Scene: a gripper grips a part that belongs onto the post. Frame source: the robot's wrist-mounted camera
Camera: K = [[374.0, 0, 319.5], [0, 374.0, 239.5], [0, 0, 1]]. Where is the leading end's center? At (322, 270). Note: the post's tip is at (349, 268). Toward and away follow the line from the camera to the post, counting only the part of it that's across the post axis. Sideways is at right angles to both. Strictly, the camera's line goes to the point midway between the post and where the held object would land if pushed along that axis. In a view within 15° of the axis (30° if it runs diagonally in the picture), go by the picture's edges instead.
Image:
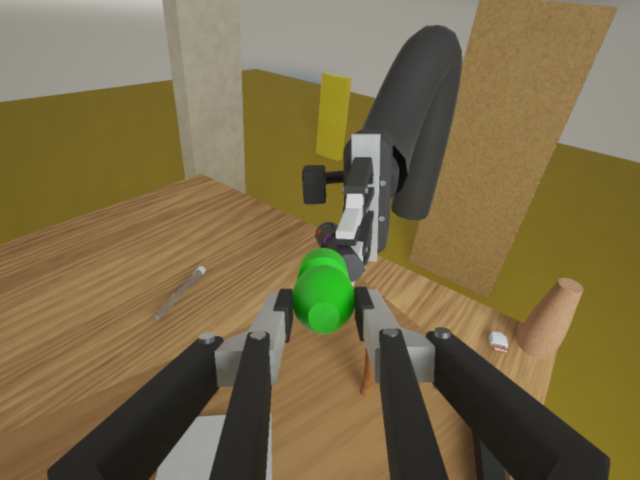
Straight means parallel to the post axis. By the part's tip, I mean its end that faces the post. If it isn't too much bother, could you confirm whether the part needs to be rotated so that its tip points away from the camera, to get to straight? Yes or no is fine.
No
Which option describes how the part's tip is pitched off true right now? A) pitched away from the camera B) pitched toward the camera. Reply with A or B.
A
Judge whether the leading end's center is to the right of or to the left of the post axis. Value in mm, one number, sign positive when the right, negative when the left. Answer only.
-13.8
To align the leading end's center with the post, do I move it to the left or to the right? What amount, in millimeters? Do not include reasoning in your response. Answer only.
right, 13.8 mm
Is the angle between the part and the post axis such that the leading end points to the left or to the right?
right
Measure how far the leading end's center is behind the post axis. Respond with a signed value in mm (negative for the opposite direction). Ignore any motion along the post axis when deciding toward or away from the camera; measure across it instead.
-10.2
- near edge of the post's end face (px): (343, 256)
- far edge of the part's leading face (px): (333, 290)
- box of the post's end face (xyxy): [334, 254, 363, 282]
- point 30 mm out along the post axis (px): (360, 287)
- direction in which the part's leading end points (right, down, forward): [0.00, -0.19, 0.98]
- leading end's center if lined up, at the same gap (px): (353, 275)
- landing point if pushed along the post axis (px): (320, 264)
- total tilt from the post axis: 7.1 degrees
